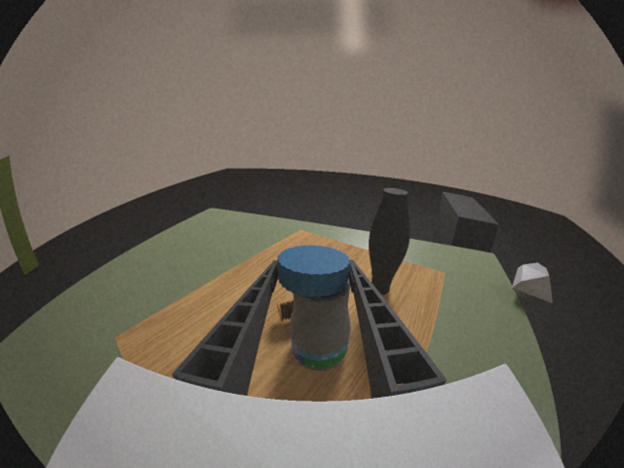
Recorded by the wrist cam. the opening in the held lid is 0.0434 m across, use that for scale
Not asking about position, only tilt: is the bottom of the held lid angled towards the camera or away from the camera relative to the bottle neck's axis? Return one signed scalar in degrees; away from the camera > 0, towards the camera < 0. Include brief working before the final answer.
Bottom at (312, 277)
10 mm back along its center line: (313, 264)
If it were straight, that would be at (312, 265)
The difference has a component of 1.2 px away from the camera
At about 0.83 px/mm, that's 1.2 / 0.83 = 1.4 mm
Its upper end leans asin(1.4 / 10) = 8° that way, so its bottom points towards the camera
Answer: -8

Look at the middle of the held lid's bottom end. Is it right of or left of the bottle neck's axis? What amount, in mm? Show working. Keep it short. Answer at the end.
Bottom at (312, 277), bottle neck at (321, 281)
Gap along the axis ≈ 5.9 mm
Pushed straight on, it lands at (312, 284)
Its miss has a component of 8.4 px left
Scale that way ≈ 1.41 px/mm
Offset = 8.4 / 1.41 = 6.0 mm
Answer: left, 6.0 mm

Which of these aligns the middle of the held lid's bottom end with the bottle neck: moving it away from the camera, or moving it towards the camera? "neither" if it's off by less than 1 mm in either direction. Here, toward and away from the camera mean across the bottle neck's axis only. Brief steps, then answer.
Bottom at (312, 277), bottle neck at (321, 281)
Gap along the axis ≈ 5.9 mm
Pushed straight on, it lands at (312, 284)
Its miss has a component of 2.8 px towards the camera
Scale that way ≈ 0.87 px/mm
Offset = 2.8 / 0.87 = 3.2 mm
Answer: away

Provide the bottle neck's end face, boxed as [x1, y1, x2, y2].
[293, 266, 349, 300]

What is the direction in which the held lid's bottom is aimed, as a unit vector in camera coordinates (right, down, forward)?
[-0.04, 0.95, 0.30]
